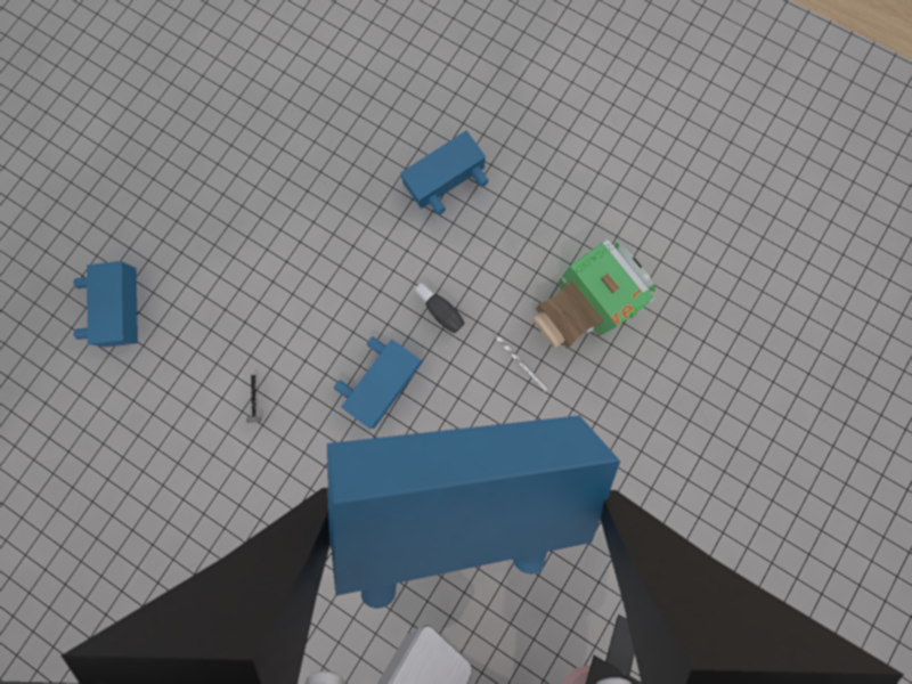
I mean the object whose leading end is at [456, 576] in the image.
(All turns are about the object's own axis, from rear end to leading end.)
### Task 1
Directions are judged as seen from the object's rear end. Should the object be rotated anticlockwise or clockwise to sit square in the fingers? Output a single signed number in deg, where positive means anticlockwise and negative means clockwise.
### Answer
-19
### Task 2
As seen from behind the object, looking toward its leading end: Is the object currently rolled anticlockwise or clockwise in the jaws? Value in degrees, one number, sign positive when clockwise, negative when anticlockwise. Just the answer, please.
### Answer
-19
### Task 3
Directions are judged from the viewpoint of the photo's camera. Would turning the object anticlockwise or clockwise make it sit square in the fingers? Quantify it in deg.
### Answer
19° clockwise
